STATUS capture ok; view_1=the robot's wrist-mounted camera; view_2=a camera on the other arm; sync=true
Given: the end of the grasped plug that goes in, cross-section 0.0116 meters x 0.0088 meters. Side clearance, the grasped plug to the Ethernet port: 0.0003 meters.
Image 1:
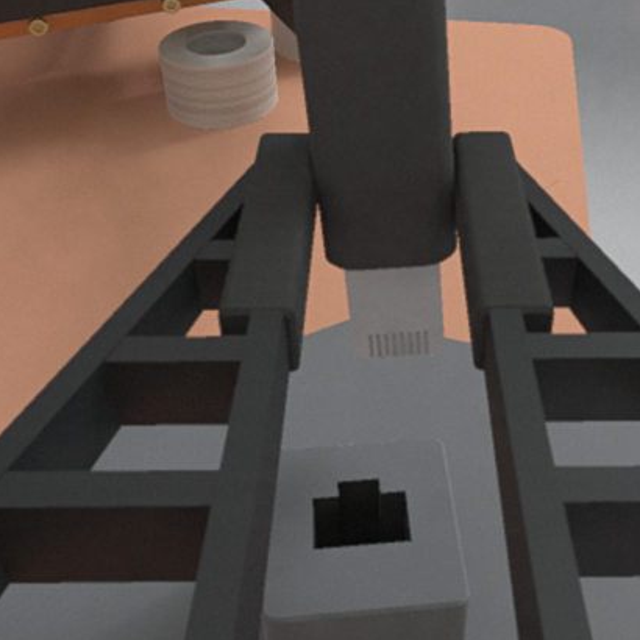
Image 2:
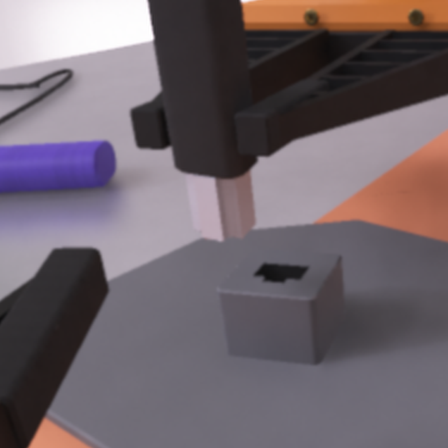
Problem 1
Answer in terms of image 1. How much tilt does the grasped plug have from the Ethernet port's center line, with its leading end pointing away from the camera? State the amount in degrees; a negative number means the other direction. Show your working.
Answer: If it were straight, the grasped plug would be seen about 45° from end-on
It's seen about 51° from end-on
Its top leans 51 - 45 = 6° away from the camera, so its leading end points toward the camera
=> -6

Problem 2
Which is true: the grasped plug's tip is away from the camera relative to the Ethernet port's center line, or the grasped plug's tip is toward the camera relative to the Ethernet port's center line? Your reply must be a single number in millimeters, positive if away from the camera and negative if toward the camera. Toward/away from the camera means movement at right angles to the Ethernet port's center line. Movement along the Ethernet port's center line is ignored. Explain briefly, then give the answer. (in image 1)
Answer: Image 1: leading end at (399, 341), Ethernet port at (360, 519)
Image 2: leading end at (225, 227), Ethernet port at (281, 271)
Let g be the gap along the axis, d the offset away from image 1's camera, and s the offset to the right in image 1
s ≈ 5.3 mm
In image 1 it looks 21.0 mm out along the axis: 0.56 g + 0.83 d - 0.03 s = 21.0
In image 2 it looks 10.7 mm out along the axis: 0.9 g - 0.39 d + 0.2 s = 10.7
Solving: g = 16.8 mm, d = 14.1 mm
=> 14.1

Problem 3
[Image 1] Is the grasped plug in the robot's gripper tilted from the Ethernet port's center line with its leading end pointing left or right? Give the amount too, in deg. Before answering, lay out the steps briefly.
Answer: Leading end at (399, 341)
30 mm back along its center line: (381, 134)
If it were straight, that would be at (400, 146)
The difference has a component of 18.5 px left
At about 8.78 px/mm, that's 18.5 / 8.78 = 2.1 mm
Its top leans asin(2.1 / 30) = 4° that way, so its leading end points right
=> right, 4°

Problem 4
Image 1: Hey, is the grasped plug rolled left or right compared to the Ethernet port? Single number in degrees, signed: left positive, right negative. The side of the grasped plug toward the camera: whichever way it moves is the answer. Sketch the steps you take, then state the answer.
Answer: Across its leading end, its midline runs from (355, 344) to (443, 338)
Matched to the Ethernet port, that would run from (355, 346) to (443, 336)
So it's rolled about 5° left
=> 5
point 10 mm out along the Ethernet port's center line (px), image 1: (359, 468)
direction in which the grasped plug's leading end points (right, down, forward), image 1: [0.07, 0.90, 0.43]
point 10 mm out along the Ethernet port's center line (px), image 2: (277, 233)
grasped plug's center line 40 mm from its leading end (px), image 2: (200, 43)
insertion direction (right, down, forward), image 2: [0.04, 0.90, 0.43]
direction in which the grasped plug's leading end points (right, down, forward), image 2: [0.01, 0.84, 0.55]
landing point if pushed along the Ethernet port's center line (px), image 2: (234, 295)
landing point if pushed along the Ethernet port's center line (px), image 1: (399, 428)
